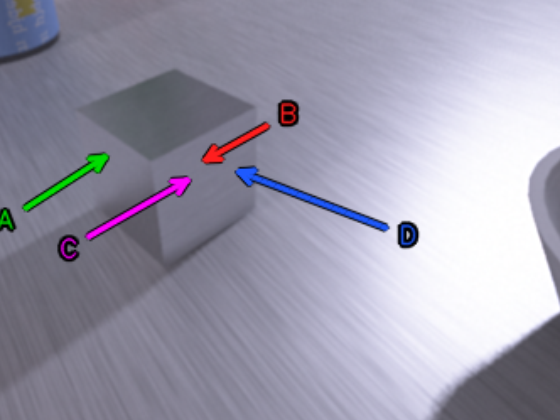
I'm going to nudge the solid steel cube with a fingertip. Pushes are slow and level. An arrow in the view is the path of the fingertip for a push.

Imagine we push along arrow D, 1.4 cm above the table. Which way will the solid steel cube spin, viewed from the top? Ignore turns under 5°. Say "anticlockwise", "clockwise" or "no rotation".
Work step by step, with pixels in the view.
The push goes from (385, 227) to (239, 171).
In the view, it goes mostly left.
The center of mass is at (169, 160). Projected to the push's height, it's at (171, 177).
The push's line passes above the center of mass.
Pushing left, above the center of mass, turns it counterclockwise.
Answer: anticlockwise
